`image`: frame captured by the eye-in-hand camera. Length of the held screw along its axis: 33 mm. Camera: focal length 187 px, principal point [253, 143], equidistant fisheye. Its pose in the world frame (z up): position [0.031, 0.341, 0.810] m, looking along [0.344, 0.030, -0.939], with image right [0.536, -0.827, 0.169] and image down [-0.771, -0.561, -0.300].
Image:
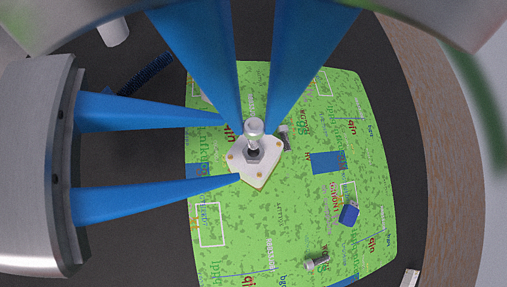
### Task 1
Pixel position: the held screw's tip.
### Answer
[253, 144]
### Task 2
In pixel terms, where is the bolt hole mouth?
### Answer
[253, 151]
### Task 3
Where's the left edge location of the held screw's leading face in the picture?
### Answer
[247, 144]
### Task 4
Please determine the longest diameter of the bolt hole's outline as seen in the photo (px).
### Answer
12 px
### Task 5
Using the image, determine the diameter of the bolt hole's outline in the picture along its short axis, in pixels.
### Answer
11 px
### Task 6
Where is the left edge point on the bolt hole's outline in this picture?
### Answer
[247, 151]
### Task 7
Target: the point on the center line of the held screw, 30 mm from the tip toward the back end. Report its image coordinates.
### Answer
[253, 127]
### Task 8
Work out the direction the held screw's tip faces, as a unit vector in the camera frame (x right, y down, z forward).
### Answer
[-0.01, 0.41, 0.91]
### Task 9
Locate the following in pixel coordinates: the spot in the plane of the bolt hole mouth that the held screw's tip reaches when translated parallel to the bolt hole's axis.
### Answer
[253, 150]
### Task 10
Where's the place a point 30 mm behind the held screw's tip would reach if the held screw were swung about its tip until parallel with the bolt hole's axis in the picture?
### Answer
[253, 127]
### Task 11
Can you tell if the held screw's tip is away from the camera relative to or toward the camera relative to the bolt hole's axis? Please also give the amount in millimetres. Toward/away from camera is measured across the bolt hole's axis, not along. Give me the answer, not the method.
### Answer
Away, 1 mm
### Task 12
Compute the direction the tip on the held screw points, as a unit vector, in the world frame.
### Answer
[-0.01, -0.19, -0.98]
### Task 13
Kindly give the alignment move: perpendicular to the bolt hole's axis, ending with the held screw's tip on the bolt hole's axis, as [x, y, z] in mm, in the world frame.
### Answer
[-0.7, -0.4, 0.1]
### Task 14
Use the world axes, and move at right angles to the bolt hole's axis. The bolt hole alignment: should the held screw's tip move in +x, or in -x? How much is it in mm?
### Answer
-x, 1 mm
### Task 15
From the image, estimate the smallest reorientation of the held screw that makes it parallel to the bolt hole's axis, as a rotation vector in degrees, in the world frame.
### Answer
[0, 0, 0]
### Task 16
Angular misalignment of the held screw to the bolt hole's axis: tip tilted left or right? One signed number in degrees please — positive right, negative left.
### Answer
0
